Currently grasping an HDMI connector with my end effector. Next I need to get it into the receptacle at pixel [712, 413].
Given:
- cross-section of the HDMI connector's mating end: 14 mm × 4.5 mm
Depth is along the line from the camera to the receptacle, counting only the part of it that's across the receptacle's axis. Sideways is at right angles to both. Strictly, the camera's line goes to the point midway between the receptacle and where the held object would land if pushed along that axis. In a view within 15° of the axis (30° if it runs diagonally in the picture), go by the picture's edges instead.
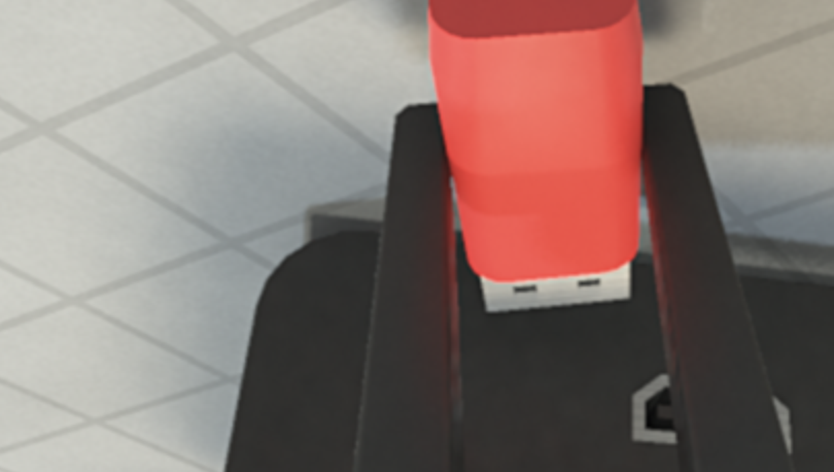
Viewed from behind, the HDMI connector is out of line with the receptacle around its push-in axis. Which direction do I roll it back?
Clockwise
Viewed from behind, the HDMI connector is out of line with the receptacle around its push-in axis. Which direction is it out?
Counterclockwise
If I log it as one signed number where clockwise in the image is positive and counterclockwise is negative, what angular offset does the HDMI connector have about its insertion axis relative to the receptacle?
-7°
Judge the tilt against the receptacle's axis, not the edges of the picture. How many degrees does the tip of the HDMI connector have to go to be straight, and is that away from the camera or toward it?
7°, toward the camera
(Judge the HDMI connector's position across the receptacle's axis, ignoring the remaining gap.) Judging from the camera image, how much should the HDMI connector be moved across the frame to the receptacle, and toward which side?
20.1 mm toward the right
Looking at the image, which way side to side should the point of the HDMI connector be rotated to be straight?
Left
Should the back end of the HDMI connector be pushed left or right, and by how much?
Right, 11°
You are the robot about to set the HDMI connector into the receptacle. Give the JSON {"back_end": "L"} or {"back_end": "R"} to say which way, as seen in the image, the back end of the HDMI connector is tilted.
{"back_end": "L"}
